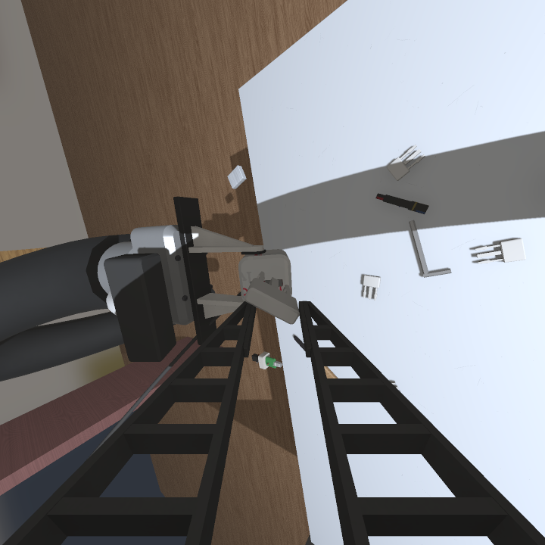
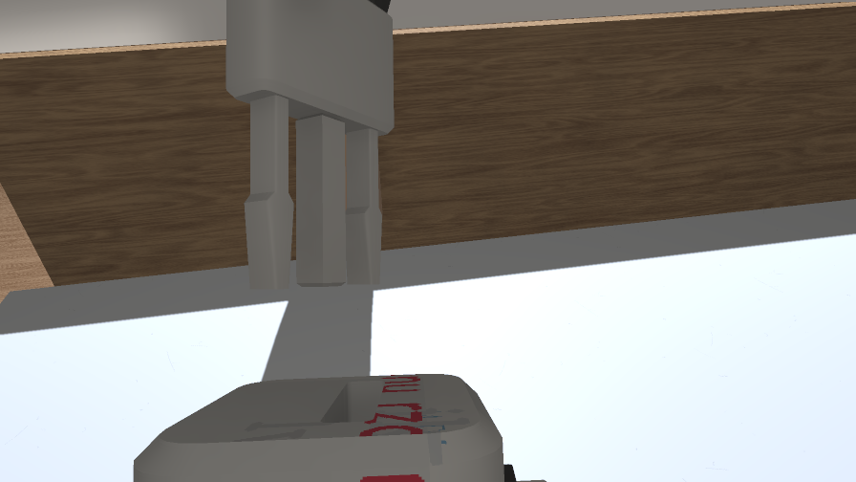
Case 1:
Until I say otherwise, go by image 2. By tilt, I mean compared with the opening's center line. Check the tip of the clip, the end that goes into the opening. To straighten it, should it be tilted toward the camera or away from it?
Toward the camera
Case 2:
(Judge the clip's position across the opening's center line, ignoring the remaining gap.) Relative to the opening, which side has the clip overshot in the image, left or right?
Left
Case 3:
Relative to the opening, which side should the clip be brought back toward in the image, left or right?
Right
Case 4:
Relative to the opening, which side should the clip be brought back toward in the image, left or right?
Right
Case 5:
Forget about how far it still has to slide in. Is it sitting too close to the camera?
No
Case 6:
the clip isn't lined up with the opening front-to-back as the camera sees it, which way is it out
back, away from the camera
